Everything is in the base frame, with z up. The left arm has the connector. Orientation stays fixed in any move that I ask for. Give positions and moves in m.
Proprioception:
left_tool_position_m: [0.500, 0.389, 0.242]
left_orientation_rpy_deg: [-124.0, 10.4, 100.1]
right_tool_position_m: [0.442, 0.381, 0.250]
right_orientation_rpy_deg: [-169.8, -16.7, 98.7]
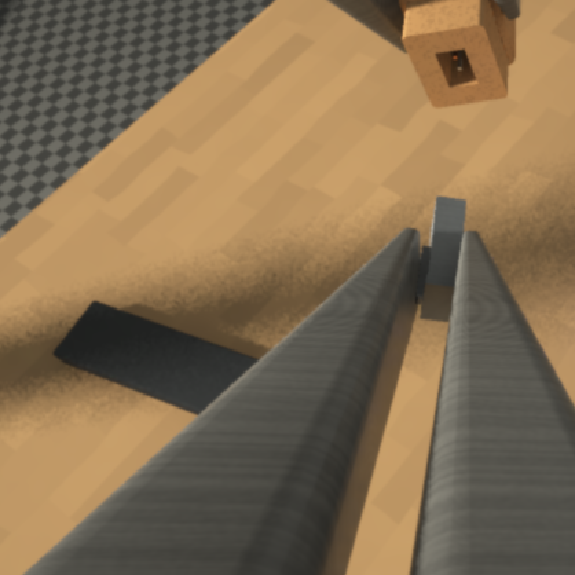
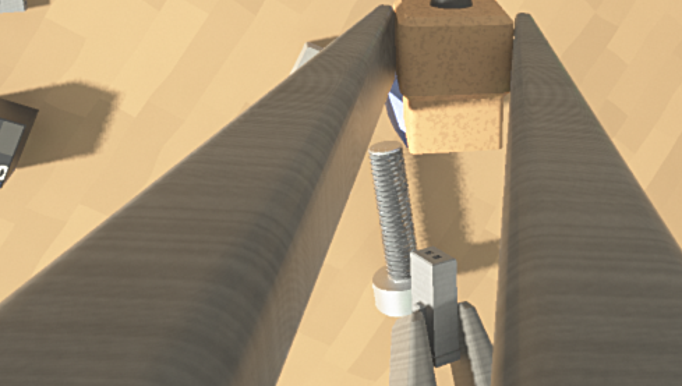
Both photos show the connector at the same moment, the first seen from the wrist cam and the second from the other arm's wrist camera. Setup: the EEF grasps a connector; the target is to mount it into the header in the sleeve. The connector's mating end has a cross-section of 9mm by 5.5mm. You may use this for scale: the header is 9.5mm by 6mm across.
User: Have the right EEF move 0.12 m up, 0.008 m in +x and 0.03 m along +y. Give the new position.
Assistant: [0.450, 0.411, 0.370]
